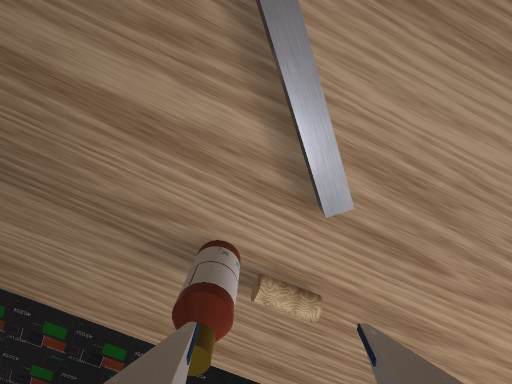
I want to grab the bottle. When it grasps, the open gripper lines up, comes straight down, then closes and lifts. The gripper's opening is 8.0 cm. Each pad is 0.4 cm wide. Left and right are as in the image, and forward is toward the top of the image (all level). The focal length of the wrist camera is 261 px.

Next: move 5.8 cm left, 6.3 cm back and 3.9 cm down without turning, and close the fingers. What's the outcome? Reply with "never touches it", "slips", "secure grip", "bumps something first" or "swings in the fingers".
secure grip
